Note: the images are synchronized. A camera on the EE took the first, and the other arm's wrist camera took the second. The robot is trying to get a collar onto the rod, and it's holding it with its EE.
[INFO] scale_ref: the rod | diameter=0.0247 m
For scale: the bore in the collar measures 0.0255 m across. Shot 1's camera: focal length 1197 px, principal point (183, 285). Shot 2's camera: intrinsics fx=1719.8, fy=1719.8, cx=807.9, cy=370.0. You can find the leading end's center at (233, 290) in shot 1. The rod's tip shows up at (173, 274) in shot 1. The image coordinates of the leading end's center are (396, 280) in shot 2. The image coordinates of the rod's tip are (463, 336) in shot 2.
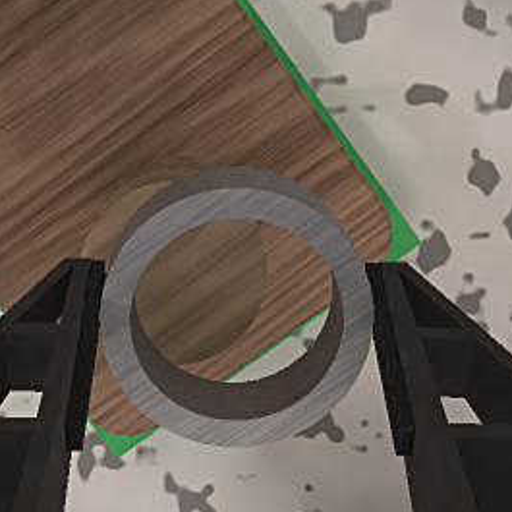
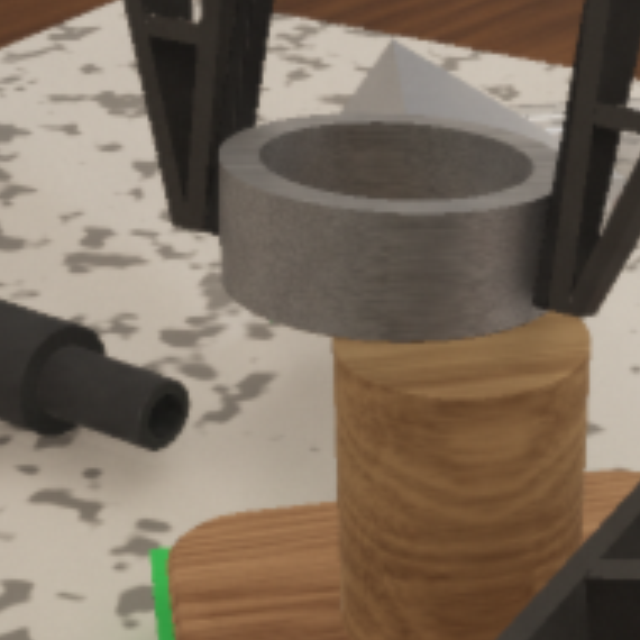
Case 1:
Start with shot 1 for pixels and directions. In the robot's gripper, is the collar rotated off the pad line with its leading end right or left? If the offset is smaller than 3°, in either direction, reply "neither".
neither
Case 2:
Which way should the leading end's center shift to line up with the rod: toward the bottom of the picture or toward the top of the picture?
up
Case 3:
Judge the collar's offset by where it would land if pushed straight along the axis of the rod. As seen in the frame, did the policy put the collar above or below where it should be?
Below
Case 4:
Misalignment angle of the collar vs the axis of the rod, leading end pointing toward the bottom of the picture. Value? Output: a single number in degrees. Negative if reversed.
-5
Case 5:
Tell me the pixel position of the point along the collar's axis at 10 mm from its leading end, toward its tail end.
(235, 315)
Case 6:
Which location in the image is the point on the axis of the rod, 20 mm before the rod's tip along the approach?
(168, 309)
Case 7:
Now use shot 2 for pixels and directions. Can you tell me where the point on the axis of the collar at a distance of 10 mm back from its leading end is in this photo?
(398, 182)
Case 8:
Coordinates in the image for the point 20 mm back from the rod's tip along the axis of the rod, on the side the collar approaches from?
(465, 143)
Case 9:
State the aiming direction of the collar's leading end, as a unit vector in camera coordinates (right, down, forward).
[-0.11, 0.92, 0.38]
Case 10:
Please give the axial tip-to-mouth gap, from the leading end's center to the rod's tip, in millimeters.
4
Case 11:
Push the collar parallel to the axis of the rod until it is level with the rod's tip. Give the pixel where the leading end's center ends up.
(396, 314)
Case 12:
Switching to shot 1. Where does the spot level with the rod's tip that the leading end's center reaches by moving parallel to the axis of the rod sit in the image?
(232, 284)
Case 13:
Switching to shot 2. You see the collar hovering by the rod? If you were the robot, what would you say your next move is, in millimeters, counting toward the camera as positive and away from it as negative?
+5 mm
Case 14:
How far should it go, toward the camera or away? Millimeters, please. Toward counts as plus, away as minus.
+5 mm
